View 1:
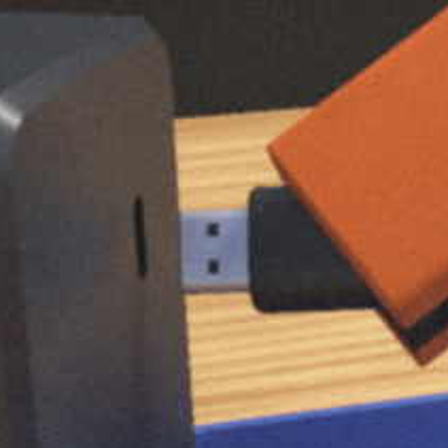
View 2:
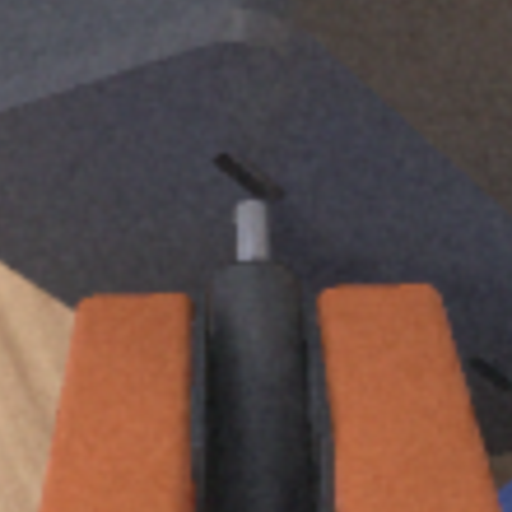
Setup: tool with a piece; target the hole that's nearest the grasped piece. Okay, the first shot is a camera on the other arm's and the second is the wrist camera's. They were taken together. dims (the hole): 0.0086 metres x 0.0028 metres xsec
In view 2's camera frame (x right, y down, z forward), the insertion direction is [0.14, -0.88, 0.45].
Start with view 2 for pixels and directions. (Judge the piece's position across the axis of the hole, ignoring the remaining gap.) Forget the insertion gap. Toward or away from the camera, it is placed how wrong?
Too far away from the camera
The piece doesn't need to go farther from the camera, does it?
No, it doesn't.
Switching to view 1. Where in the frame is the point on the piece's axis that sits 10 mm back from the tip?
[284, 249]
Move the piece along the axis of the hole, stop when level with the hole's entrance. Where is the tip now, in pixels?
[140, 250]
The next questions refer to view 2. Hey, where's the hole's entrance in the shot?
[249, 177]
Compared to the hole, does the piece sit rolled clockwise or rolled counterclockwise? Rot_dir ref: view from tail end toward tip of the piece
Clockwise
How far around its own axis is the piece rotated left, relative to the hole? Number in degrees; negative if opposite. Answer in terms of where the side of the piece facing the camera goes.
-32
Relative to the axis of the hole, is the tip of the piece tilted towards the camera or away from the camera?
Away
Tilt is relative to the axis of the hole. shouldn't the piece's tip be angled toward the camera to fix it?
yes
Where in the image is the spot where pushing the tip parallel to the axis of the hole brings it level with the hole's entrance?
[255, 184]
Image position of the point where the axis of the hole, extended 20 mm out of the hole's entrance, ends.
[233, 402]
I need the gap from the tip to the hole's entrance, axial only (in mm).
4.1
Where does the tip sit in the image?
[252, 228]
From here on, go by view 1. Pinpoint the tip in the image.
[180, 253]
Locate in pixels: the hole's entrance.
[140, 238]
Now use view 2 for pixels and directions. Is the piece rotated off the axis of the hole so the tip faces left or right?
Left
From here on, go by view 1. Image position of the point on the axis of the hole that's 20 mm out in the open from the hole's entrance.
[342, 249]
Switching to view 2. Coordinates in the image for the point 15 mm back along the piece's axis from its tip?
[259, 387]
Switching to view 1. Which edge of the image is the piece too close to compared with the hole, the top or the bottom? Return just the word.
bottom
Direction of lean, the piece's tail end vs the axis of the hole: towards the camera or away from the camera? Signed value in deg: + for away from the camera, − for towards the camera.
7
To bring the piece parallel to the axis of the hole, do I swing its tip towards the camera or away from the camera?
Away
